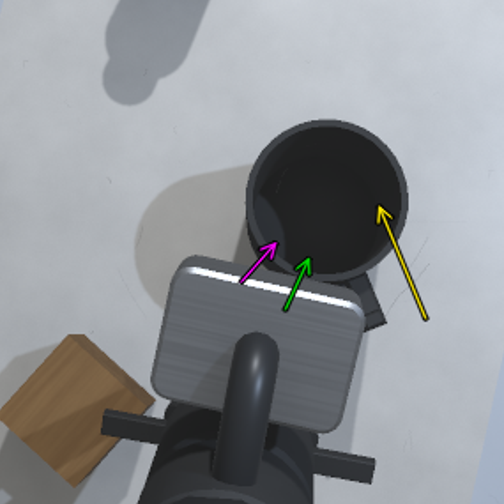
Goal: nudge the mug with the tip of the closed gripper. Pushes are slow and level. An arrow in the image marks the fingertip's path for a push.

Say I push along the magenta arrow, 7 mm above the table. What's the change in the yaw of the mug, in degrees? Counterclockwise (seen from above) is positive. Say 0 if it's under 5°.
-9
